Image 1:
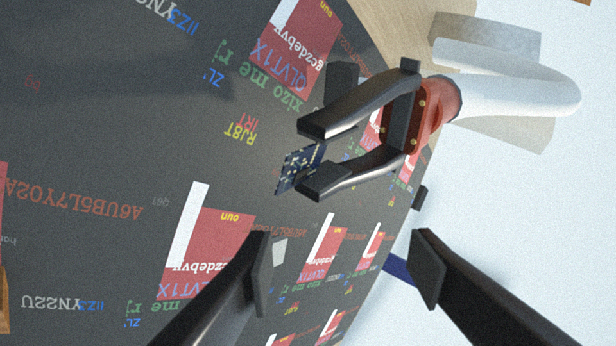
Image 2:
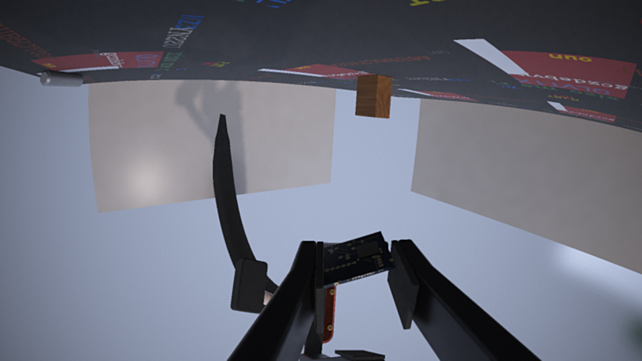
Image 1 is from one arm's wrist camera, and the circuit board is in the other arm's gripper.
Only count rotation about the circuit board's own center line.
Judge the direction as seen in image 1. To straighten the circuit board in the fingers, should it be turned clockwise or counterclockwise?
counterclockwise
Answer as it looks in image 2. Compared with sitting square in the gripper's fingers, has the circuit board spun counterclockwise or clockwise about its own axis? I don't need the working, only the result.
counterclockwise
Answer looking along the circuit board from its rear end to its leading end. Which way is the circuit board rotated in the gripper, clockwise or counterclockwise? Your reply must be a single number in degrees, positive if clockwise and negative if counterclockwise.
-18
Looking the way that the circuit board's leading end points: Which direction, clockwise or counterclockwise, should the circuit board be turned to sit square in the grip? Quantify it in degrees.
clockwise, 18 degrees
